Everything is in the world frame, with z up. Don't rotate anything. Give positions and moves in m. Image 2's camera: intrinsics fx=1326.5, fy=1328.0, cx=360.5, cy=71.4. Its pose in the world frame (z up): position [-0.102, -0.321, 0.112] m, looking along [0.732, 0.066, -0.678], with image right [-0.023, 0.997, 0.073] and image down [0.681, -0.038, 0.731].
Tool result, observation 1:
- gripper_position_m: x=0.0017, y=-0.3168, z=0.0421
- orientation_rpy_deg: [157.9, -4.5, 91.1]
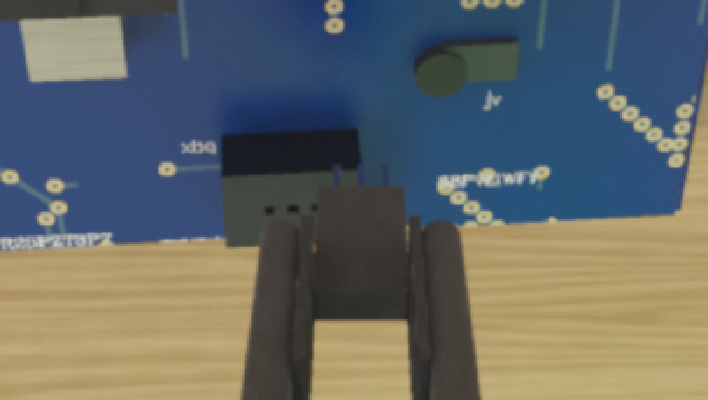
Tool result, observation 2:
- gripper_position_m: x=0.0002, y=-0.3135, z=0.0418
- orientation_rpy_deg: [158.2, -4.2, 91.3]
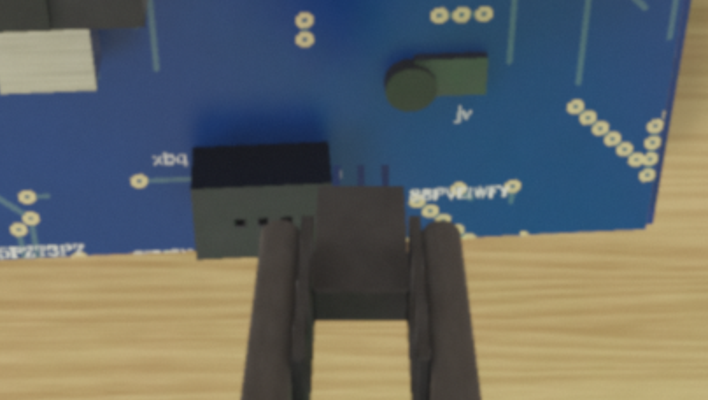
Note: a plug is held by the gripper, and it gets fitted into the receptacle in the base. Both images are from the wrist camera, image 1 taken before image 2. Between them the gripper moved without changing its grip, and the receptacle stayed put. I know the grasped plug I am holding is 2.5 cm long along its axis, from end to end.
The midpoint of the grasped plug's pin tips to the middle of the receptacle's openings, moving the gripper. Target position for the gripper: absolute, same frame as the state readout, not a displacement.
x=0.0088, y=-0.3241, z=0.0420
